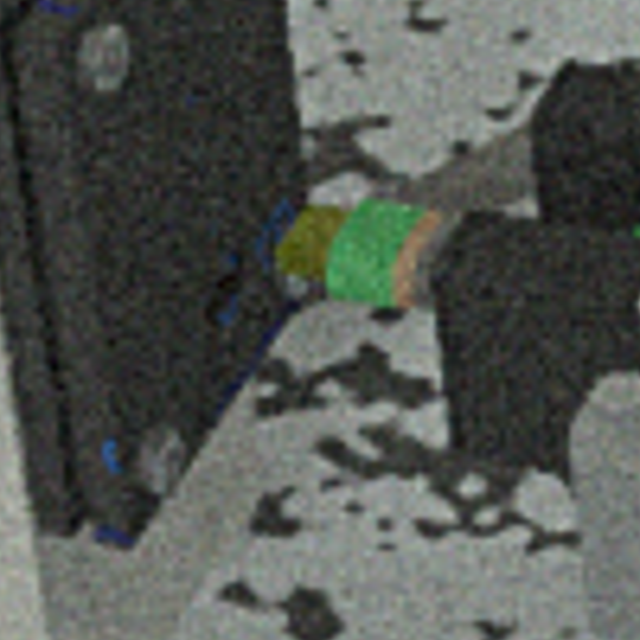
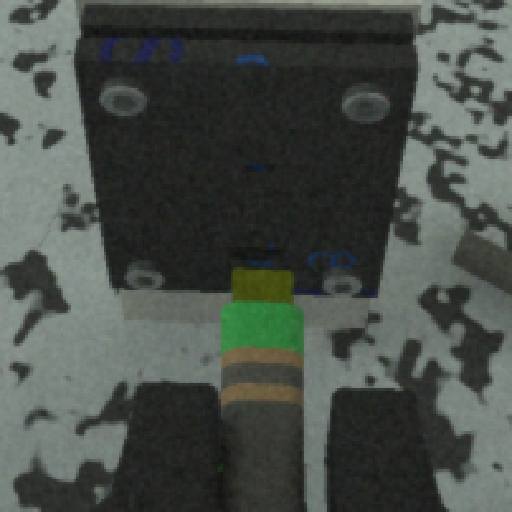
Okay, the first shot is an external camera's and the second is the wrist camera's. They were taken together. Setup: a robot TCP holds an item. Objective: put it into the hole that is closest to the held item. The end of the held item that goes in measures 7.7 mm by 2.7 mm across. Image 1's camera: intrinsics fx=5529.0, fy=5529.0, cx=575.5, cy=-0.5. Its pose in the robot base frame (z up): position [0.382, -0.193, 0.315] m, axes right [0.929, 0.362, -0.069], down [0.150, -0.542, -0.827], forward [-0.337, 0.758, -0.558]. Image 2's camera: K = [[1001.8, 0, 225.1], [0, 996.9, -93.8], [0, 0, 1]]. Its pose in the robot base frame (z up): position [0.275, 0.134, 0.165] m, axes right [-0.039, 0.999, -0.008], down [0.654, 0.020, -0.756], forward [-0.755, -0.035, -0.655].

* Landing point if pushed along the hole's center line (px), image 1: (218, 226)
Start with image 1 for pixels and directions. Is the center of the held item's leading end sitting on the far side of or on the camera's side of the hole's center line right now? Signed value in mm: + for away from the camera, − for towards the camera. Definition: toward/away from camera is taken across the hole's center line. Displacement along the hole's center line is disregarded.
-3.8
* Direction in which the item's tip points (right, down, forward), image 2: [0.02, -0.64, 0.76]
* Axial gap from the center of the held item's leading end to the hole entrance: 6.8 mm
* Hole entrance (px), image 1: (224, 292)
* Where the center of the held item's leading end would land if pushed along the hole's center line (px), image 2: (262, 228)
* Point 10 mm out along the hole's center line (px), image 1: (333, 312)
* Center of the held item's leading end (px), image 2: (261, 275)
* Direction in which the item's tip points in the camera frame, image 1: [-0.93, -0.13, 0.33]
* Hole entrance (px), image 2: (257, 253)
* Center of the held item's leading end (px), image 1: (293, 240)
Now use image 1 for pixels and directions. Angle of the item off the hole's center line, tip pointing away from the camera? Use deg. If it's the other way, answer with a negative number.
0
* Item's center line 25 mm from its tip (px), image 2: (262, 486)
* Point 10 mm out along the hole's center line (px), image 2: (256, 323)
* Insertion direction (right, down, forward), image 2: [0.04, -0.65, 0.76]
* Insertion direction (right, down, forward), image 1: [-0.93, -0.15, 0.34]
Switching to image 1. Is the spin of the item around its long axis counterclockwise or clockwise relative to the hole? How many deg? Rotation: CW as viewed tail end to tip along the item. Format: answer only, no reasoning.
Clockwise, 3 deg
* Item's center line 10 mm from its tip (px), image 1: (404, 257)
